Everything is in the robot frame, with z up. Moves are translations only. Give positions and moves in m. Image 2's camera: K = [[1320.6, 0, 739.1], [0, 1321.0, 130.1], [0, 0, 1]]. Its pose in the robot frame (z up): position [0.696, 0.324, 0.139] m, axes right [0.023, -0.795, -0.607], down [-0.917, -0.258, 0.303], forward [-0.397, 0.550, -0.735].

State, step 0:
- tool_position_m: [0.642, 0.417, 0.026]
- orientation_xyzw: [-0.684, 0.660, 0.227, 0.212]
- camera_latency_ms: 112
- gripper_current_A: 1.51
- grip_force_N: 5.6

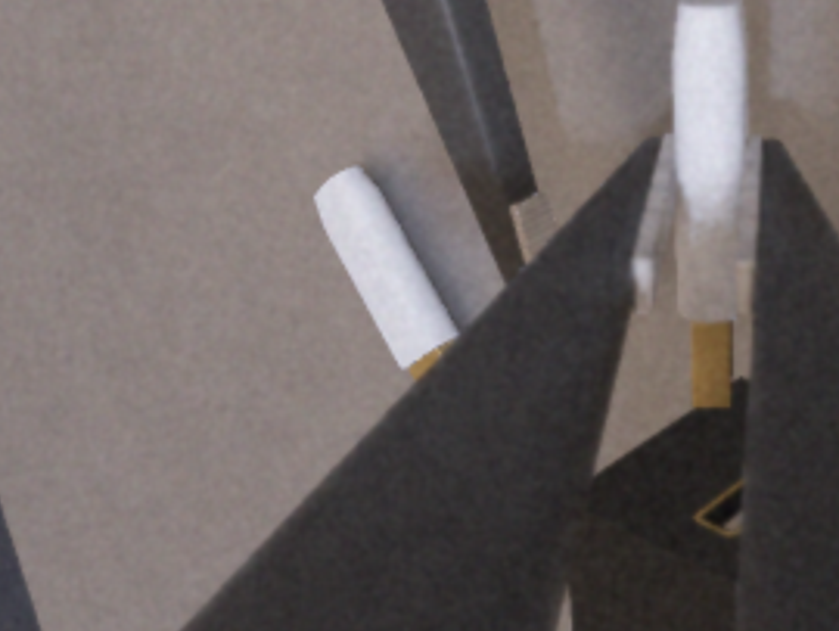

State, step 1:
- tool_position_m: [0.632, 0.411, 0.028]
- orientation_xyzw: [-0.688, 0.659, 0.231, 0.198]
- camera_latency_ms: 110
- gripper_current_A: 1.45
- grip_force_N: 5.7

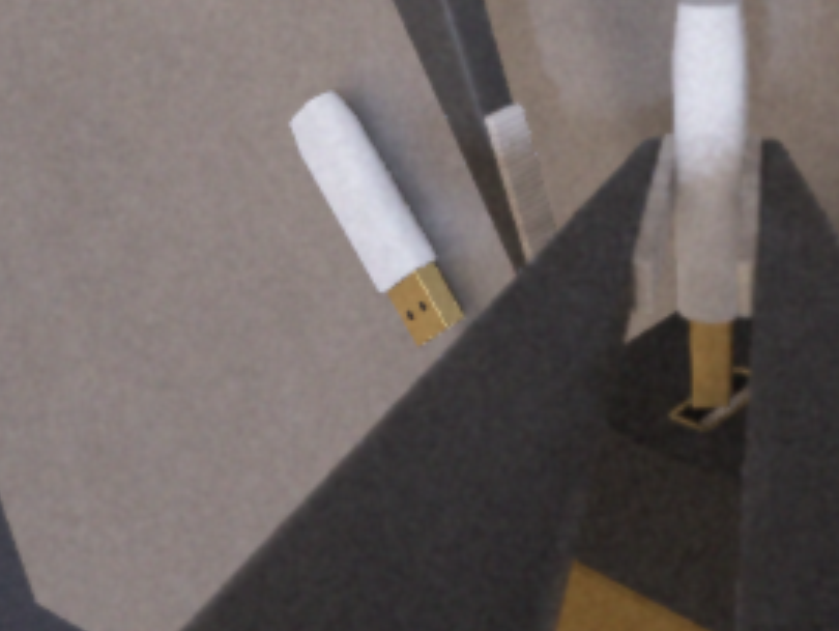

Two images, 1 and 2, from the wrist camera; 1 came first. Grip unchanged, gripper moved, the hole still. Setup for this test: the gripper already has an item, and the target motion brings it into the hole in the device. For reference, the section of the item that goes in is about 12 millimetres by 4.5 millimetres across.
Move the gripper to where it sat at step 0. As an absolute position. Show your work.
Now at [0.632, 0.411, 0.028]
Move by [0.010, 0.006, -0.002]
x: 0.632 + 0.010 = 0.642
y: 0.411 + 0.006 = 0.417
z: 0.028 - 0.002 = 0.026
Answer: [0.642, 0.417, 0.026]
